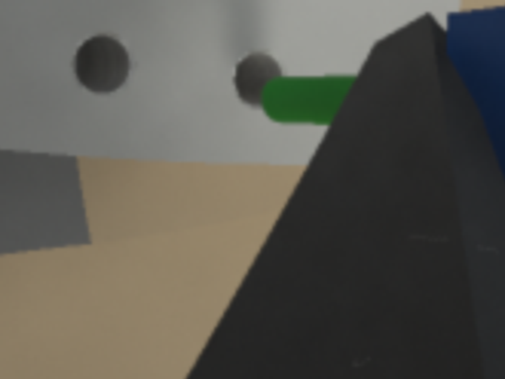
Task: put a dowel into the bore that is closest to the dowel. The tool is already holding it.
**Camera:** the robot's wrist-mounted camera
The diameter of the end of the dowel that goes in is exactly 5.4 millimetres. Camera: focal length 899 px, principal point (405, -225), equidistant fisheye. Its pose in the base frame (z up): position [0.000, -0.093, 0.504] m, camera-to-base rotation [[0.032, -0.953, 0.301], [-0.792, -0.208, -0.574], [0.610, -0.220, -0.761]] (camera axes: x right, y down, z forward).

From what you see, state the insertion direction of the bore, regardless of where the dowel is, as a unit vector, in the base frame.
[0.00, 0.00, -1.00]

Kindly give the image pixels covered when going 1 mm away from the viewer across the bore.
7.1

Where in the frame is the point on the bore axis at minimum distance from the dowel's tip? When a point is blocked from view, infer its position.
(290, 83)

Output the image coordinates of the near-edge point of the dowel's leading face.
(262, 97)

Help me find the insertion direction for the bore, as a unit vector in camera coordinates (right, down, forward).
[-0.61, 0.22, 0.76]

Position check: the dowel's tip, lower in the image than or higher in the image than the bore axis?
lower

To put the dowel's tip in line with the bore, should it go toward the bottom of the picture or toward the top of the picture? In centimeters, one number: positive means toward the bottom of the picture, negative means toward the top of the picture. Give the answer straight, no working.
-0.22

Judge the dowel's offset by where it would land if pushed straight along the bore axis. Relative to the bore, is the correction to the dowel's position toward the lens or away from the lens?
Away from the lens

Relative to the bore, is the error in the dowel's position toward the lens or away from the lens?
Toward the lens

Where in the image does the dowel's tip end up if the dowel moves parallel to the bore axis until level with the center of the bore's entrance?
(249, 95)

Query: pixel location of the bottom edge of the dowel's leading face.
(276, 118)

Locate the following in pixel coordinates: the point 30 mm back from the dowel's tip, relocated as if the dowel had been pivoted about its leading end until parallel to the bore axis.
(446, 123)

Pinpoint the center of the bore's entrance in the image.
(260, 79)

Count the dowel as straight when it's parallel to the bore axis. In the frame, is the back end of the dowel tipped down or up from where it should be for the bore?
up

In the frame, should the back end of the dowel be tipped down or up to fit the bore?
down

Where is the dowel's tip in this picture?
(278, 99)

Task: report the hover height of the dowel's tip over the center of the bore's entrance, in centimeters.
0.73 cm

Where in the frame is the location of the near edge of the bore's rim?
(236, 75)

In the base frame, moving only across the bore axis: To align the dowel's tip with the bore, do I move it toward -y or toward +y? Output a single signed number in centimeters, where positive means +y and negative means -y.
-0.16
